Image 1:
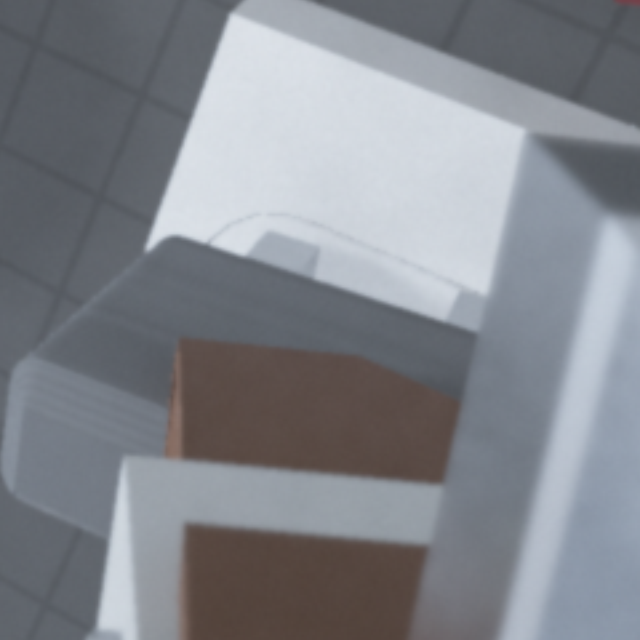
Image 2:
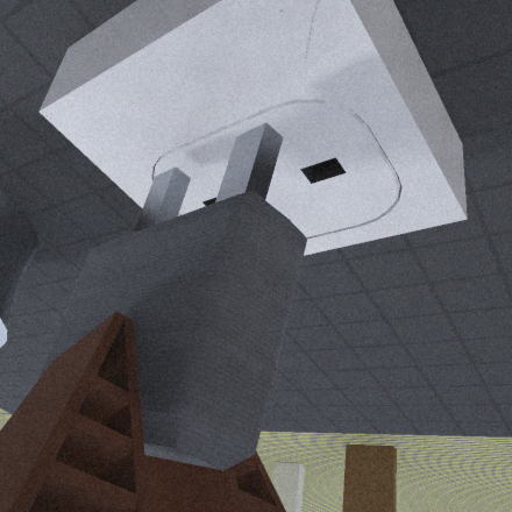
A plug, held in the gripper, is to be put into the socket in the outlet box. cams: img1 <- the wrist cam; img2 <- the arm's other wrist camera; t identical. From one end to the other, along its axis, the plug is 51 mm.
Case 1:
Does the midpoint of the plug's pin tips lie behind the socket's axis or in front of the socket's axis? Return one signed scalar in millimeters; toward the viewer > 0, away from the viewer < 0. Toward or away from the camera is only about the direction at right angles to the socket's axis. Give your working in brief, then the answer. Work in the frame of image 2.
Image 2: tip at [212, 156], socket at [268, 188]
Image 1: tip at [386, 281], socket at [345, 381]
Let g be the gap along the axis, d the offset away from image 2's camera, and s the offset to the right in image 2
s ≈ -11.0 mm
In image 2 it looks -4.3 mm out along the axis: 0.75 g + 0.66 d + 0.04 s = -4.3
In image 1 it looks 1.8 mm across the axis (right is positive): -0.74 d + 0.67 s = 1.8
Solving: g = 5.8 mm, d = -12.4 mm
Answer: 12.4

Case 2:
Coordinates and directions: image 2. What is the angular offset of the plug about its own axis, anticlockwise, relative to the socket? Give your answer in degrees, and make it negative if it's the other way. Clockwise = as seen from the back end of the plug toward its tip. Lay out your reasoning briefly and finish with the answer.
Across its tip, its midline runs from [204, 150] to [220, 163]
Matched to the socket, that would run from [206, 149] to [219, 163]
So it's rolled about 10° anticlockwise
Answer: 10

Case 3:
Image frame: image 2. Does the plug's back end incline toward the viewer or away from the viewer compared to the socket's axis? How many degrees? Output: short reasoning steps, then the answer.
If it were straight, the plug would be seen about 47° from end-on
It's seen about 54° from end-on
Its back end leans 54 - 47 = 7° away from the viewer, so its tip points toward the viewer
Answer: Away, 7°

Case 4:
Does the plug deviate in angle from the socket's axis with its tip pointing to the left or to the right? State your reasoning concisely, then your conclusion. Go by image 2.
Tip at [212, 156]
30 mm back along its center line: [160, 311]
If it were straight, that would be at [178, 305]
The difference has a component of 18.1 px to the left
At about 6.64 px/mm, that's 18.1 / 6.64 = 2.7 mm
Its back end leans asin(2.7 / 30) = 5° that way, so its tip points to the right
Answer: Right
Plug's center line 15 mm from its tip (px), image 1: [350, 338]
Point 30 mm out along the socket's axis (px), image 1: [309, 532]
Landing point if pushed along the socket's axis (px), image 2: [218, 133]
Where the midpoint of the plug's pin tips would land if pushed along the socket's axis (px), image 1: [390, 261]

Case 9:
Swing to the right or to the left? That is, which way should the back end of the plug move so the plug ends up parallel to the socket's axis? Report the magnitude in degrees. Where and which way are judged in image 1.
Right, 9°

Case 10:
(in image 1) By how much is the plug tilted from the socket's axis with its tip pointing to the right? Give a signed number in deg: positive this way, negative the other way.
9
